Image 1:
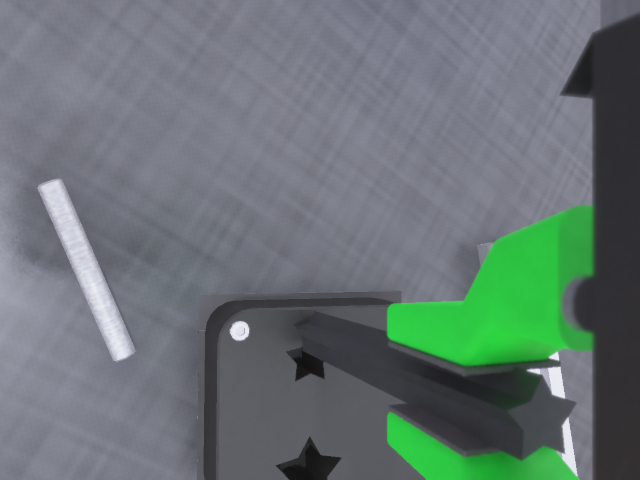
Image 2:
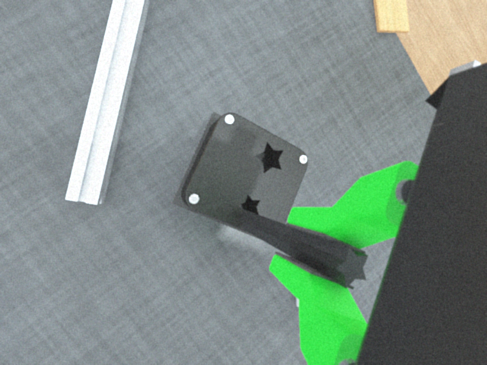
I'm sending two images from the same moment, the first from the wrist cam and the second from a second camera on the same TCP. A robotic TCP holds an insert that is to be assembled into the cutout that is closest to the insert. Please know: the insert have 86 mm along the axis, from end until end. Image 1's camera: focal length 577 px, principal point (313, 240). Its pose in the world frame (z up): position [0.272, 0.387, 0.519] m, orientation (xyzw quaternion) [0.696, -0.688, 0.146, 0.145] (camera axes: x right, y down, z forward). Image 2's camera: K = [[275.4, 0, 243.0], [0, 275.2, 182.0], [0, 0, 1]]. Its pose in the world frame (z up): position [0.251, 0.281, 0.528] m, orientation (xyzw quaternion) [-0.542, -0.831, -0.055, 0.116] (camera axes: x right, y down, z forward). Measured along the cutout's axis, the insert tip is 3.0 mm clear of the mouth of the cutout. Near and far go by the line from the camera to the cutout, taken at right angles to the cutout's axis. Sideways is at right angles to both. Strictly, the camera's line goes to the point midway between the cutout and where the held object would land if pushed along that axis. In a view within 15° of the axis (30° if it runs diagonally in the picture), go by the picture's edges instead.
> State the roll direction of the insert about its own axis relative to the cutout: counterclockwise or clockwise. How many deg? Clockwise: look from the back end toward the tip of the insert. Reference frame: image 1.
counterclockwise, 1°

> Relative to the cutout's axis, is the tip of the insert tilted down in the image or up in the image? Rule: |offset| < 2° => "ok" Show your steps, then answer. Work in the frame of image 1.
Tip at (314, 332)
50 mm back along its center line: (405, 367)
If it were straight, that would be at (403, 373)
The difference has a component of 6.1 px up in the image
At about 5.51 px/mm, that's 6.1 / 5.51 = 1.1 mm
Its back end leans asin(1.1 / 50) = 1° that way, so its tip points down in the image
Answer: ok
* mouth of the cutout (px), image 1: (310, 358)
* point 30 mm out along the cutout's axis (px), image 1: (354, 385)
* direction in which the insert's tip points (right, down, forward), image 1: [-0.33, 0.02, 0.94]
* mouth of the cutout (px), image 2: (250, 206)
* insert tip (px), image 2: (246, 219)
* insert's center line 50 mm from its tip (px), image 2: (289, 238)
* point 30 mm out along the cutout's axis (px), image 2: (272, 212)
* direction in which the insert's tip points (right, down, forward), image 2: [-0.31, -0.02, 0.95]
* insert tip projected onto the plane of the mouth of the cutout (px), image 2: (245, 219)
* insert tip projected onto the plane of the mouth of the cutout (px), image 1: (310, 330)
